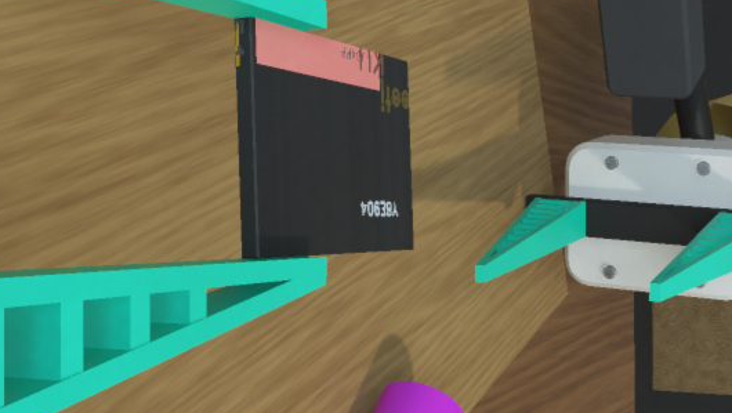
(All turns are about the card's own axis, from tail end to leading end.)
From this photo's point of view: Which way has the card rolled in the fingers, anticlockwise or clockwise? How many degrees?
2 degrees anticlockwise

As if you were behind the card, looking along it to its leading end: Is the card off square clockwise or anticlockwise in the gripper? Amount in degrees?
2 degrees anticlockwise
